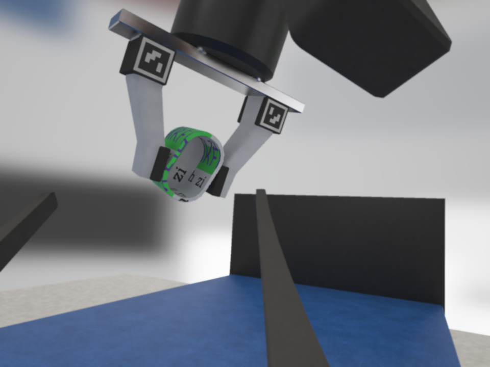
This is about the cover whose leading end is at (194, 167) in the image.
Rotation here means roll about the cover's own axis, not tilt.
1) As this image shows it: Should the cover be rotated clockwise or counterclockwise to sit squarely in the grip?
Counterclockwise

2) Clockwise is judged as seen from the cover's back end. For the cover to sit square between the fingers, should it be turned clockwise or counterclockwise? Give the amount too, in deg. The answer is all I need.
16° clockwise

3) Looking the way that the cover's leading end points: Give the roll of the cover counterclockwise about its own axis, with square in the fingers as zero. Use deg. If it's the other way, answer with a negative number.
+16

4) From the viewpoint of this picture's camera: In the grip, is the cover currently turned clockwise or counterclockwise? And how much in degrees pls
16° clockwise
